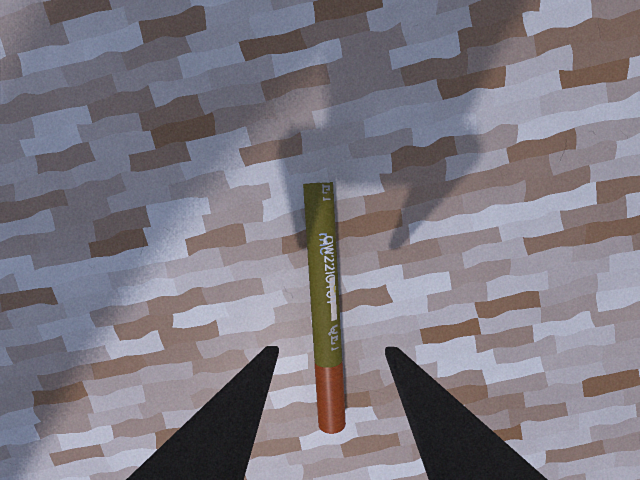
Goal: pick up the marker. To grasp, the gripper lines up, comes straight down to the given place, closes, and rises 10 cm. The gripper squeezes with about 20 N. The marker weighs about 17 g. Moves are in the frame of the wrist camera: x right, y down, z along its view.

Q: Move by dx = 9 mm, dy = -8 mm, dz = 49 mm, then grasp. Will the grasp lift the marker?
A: Yes

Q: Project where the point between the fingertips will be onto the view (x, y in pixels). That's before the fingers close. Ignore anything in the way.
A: (345, 306)
